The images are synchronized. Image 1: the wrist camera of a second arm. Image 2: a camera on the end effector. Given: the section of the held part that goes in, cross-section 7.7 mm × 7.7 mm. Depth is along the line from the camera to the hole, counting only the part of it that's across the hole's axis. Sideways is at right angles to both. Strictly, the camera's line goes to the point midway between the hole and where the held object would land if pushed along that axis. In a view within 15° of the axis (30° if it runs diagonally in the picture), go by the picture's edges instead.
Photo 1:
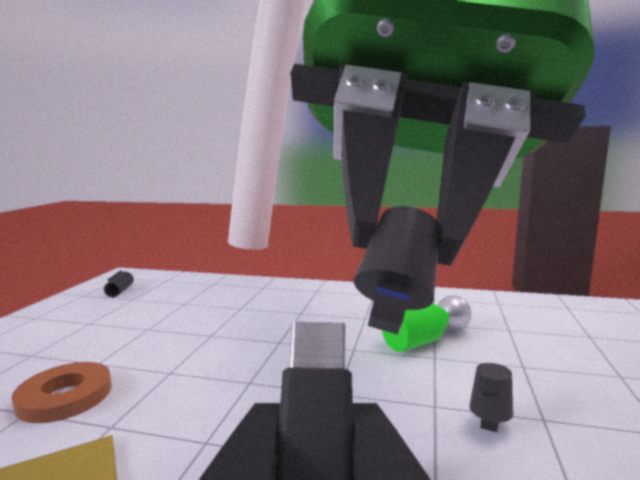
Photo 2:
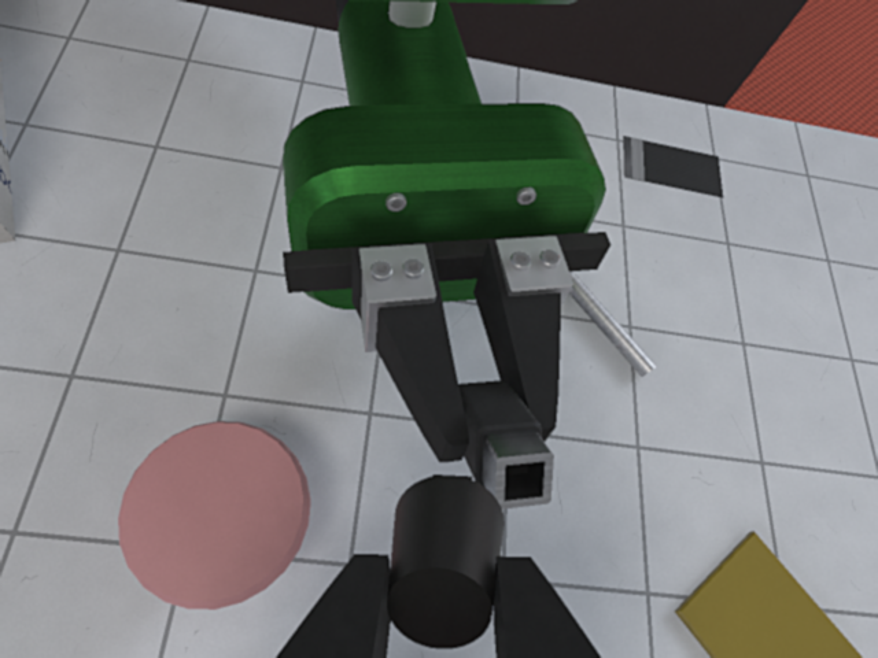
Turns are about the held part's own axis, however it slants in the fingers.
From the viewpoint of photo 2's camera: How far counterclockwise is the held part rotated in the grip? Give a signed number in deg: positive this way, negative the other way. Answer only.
0
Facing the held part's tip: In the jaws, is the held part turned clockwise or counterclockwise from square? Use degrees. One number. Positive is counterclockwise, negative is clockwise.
0
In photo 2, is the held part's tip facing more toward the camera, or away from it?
Away
